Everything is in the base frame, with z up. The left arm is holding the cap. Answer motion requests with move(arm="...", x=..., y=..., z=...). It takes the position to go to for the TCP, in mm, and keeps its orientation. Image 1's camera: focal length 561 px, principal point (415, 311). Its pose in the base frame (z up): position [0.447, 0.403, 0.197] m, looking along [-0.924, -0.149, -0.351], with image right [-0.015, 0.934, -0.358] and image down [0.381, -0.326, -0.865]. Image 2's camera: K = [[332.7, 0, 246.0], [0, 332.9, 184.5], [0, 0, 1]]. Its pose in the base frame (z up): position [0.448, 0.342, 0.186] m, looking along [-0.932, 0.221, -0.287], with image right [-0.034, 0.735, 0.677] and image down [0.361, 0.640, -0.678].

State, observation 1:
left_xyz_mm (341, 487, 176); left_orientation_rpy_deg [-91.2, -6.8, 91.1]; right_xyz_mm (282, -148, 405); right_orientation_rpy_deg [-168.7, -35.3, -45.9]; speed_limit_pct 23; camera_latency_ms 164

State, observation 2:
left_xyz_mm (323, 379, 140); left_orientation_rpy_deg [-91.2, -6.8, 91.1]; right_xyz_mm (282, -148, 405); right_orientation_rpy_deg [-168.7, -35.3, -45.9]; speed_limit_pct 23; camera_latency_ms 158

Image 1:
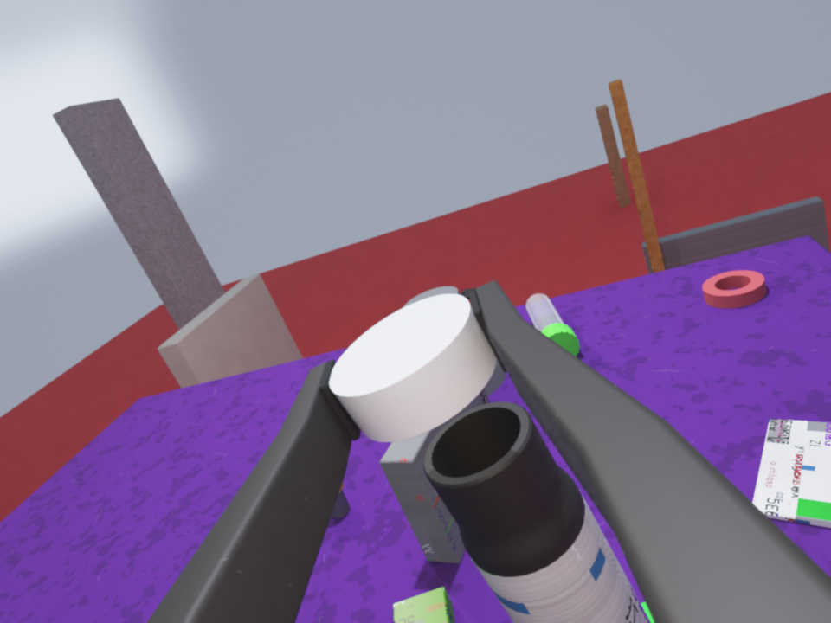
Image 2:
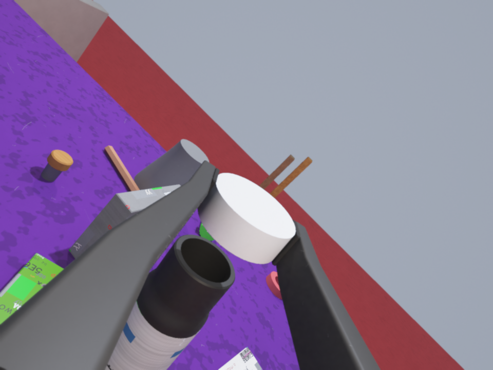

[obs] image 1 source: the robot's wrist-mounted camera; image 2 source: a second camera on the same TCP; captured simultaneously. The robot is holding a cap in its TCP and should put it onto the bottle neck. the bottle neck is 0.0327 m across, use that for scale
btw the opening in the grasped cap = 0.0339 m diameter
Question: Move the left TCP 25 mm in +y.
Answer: move(arm="left", x=323, y=404, z=140)
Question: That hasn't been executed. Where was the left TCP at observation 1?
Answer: (341, 487, 176)
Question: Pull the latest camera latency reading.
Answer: 158 ms
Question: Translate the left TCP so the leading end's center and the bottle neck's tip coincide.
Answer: move(arm="left", x=312, y=383, z=113)
